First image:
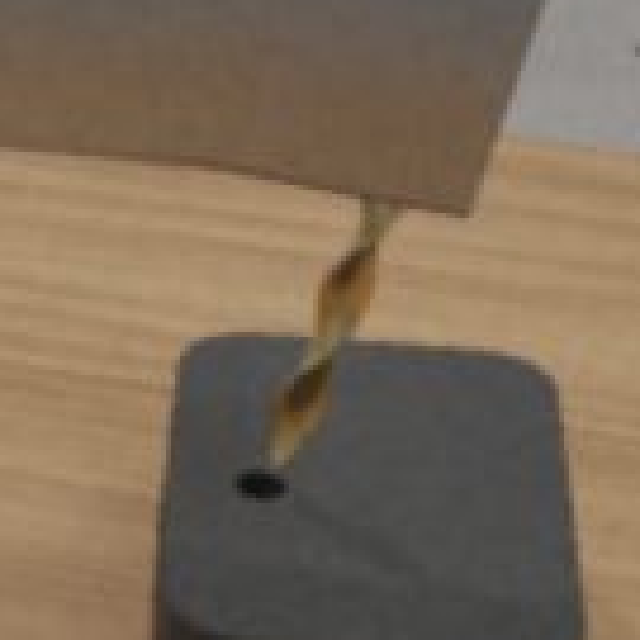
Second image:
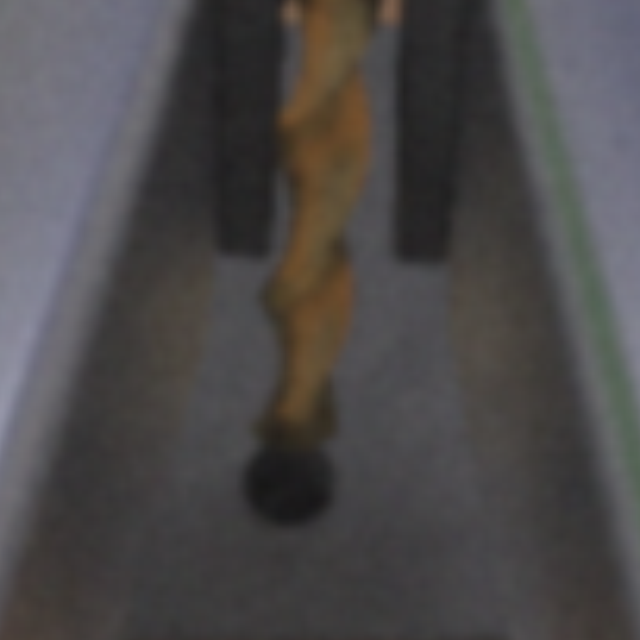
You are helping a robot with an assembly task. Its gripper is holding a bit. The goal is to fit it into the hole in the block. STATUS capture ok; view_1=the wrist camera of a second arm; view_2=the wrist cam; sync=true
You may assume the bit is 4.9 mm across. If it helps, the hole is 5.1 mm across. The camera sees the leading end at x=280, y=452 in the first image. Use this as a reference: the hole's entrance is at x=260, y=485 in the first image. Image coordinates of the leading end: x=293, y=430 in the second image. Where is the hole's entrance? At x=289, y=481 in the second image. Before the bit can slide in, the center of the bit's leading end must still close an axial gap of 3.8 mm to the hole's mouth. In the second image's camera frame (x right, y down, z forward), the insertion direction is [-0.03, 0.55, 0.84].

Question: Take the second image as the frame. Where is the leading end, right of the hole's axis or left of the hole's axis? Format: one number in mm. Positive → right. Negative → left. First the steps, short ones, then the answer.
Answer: Leading end at x=293, y=430, hole at x=289, y=481
Gap along the axis ≈ 3.8 mm
Pushed straight in, it lands at x=293, y=457
Its miss has a component of 3.3 px right
Scale that way ≈ 18.44 px/mm
Offset = 3.3 / 18.44 = 0.2 mm
Final answer: +0.2
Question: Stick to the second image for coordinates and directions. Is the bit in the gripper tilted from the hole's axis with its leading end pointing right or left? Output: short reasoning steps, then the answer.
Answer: Leading end at x=293, y=430
30 mm back along its center line: x=326, y=60
If it were straight, that would be at x=296, y=173
The difference has a component of 28.6 px right
At about 22.5 px/mm, that's 28.6 / 22.5 = 1.3 mm
Its tail end leans asin(1.3 / 30) = 2° that way, so its leading end points left
Final answer: Left
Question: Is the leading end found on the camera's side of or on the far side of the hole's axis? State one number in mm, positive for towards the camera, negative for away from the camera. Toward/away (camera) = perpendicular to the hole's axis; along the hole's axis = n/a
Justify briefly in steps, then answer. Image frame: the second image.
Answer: The second image: leading end at x=293, y=430, hole at x=289, y=481
The first image: leading end at x=280, y=452, hole at x=260, y=485
Let g be the gap along the axis, d the offset away from the second image's camera, and s the offset to the right in the second image
s ≈ 0.2 mm
In the second image it looks 2.6 mm out along the axis: 0.35 g + 0.94 d = 2.6
In the first image it looks 3.3 mm out along the axis: 0.86 g + 0.03 d - 0.5 s = 3.3
Solving: g = 3.9 mm, d = 1.3 mm
Final answer: -1.3
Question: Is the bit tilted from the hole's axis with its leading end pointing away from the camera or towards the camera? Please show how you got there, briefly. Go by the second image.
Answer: If it were straight, the bit would be seen about 22° from end-on
It's seen about 33° from end-on
Its tail end leans 33 - 22 = 11° away from the camera, so its leading end points towards the camera
Final answer: Towards
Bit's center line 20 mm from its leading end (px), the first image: x=353, y=270
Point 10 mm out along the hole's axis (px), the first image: x=274, y=392
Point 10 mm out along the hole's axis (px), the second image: x=290, y=411
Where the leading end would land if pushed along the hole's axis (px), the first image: x=275, y=487
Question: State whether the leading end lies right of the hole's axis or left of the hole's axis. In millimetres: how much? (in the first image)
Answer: Right, 1.4 mm
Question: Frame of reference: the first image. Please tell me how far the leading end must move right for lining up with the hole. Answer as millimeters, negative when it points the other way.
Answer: -1.4
